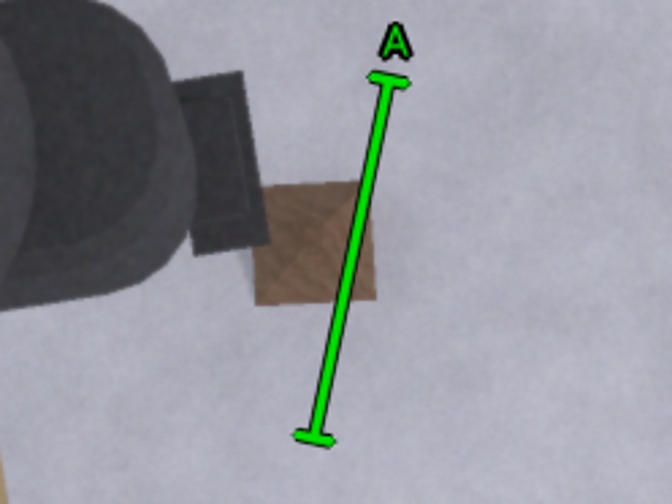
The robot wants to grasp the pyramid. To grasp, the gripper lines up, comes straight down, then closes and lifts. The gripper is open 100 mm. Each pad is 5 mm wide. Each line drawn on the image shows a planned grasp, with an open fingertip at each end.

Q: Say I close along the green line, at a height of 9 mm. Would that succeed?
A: No
